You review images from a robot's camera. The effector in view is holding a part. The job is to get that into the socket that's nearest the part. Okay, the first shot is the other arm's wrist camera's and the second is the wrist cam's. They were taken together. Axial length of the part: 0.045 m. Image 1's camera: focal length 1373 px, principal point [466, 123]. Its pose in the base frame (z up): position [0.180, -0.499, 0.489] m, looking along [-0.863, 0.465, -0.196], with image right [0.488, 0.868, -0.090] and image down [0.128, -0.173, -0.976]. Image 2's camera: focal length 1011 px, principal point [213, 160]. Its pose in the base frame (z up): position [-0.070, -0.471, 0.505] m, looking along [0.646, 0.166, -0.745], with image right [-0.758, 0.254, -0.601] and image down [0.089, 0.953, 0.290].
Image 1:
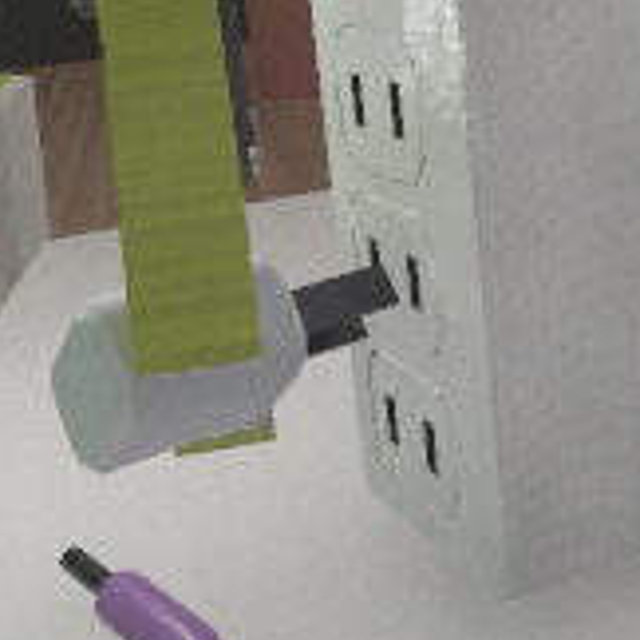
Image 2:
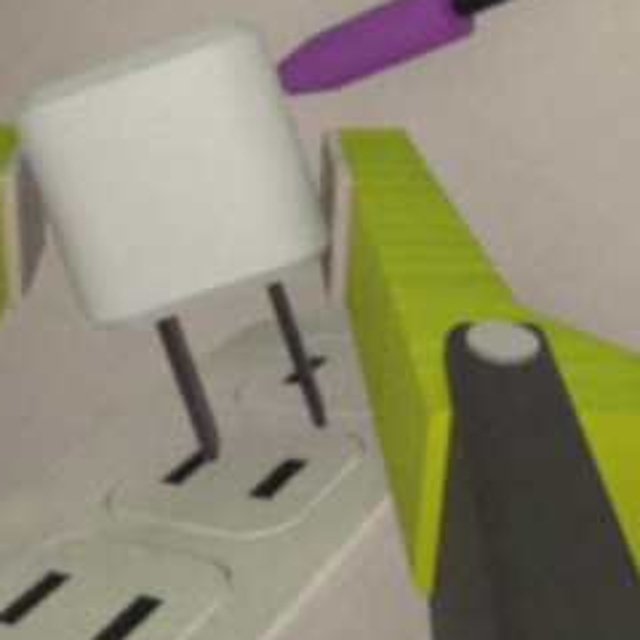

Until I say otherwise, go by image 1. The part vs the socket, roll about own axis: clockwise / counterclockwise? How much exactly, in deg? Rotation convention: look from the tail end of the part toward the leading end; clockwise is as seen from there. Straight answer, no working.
37° counterclockwise
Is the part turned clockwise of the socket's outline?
No.
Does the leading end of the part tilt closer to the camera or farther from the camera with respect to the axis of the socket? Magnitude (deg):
6° farther
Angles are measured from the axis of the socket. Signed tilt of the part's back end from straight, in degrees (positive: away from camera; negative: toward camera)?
-6°
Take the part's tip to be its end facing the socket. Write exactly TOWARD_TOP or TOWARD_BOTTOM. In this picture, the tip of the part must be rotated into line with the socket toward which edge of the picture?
TOWARD_BOTTOM
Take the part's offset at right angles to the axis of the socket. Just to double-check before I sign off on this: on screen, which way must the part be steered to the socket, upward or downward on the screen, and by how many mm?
Upward, 3.2 mm
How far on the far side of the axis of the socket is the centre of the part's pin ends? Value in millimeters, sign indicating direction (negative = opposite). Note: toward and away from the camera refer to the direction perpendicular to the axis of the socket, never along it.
+3.8
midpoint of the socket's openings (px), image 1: [394, 273]
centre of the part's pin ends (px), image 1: [375, 301]
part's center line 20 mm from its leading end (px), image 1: [253, 339]
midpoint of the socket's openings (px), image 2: [232, 471]
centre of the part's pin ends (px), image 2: [267, 435]
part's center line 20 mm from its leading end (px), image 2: [208, 270]
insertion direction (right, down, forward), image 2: [0.25, 0.95, 0.17]
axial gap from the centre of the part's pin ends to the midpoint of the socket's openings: 2.4 mm
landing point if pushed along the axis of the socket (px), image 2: [272, 454]
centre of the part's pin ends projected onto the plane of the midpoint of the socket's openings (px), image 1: [389, 297]
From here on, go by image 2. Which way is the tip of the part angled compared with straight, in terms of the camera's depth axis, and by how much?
Toward the camera, 5°
